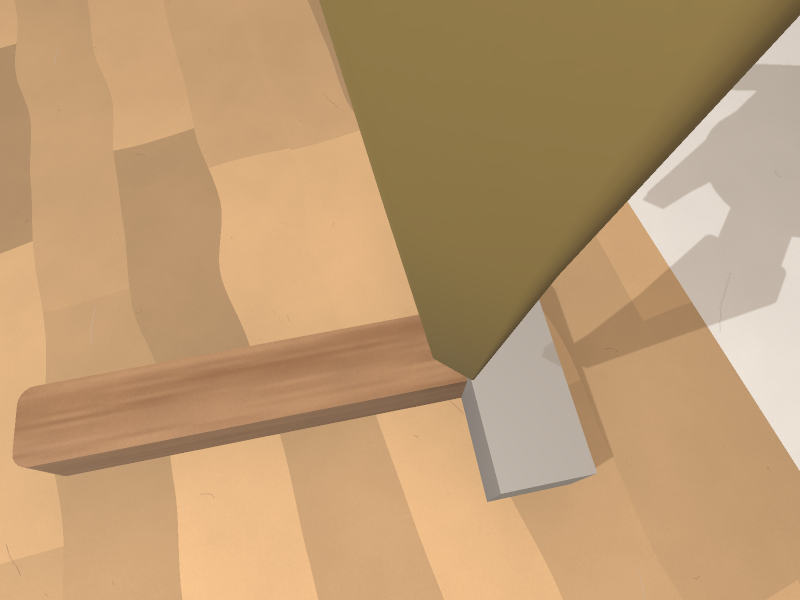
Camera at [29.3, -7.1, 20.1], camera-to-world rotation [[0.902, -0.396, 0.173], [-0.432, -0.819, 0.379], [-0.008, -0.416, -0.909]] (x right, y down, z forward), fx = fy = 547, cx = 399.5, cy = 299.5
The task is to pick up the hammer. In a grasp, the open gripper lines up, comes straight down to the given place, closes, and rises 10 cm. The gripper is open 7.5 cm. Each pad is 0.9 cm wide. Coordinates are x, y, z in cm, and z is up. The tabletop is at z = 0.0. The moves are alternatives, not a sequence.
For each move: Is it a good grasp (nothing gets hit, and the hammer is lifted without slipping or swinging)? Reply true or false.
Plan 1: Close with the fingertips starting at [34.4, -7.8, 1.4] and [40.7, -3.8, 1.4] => false
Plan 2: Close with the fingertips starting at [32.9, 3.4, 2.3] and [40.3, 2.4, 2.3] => false
